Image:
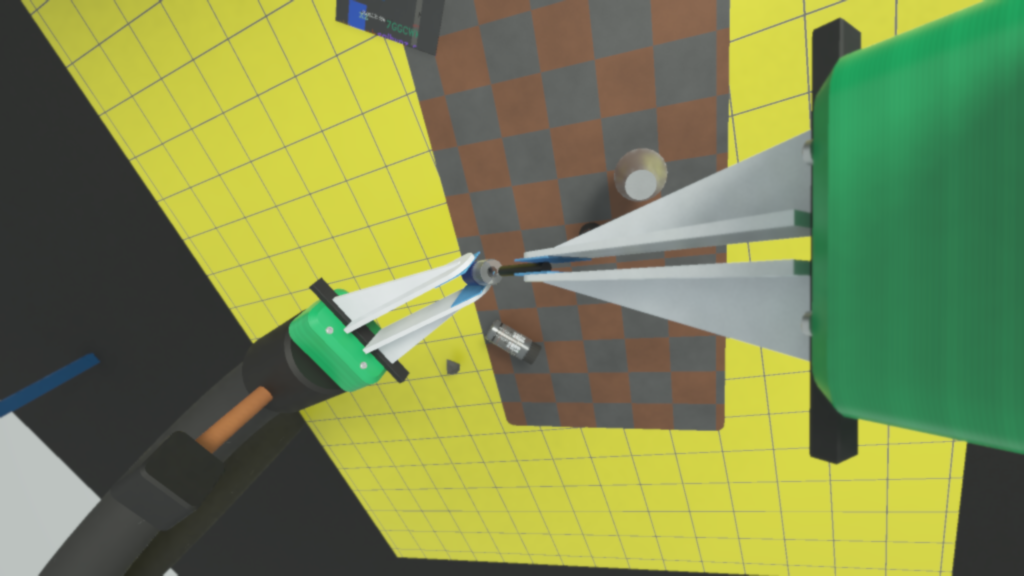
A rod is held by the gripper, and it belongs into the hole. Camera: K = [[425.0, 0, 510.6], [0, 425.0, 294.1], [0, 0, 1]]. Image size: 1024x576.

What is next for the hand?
It's lined up and straight, so push it straight in.
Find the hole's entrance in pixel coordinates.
(492, 271)
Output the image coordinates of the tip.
(502, 271)
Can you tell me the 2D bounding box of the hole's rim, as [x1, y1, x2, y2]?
[487, 266, 497, 277]
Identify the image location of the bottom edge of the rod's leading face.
(503, 276)
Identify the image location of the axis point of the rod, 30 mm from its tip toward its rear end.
(535, 268)
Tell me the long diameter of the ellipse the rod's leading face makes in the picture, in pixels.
11 px
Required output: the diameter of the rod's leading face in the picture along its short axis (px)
9 px
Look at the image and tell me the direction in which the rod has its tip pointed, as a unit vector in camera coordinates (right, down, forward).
[-0.52, -0.01, 0.85]
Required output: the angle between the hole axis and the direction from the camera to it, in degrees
29 degrees
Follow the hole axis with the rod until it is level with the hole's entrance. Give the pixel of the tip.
(492, 271)
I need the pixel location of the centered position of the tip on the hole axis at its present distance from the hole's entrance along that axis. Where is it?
(502, 271)
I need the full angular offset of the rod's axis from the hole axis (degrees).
0 degrees
